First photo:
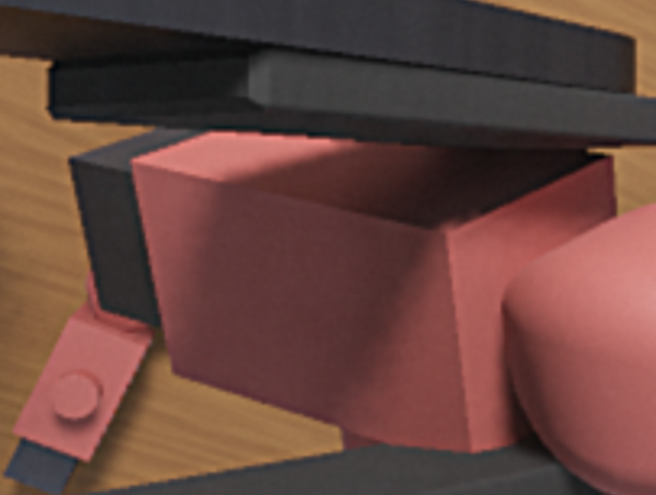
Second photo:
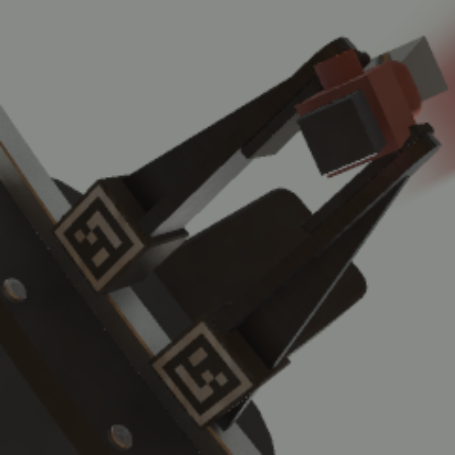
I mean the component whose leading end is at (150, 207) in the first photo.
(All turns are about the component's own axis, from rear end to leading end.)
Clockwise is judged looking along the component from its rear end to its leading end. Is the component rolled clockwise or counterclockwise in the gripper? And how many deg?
20° counterclockwise

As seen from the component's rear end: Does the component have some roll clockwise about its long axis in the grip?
No

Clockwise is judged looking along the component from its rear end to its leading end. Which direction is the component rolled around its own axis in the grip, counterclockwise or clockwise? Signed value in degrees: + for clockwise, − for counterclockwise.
-20
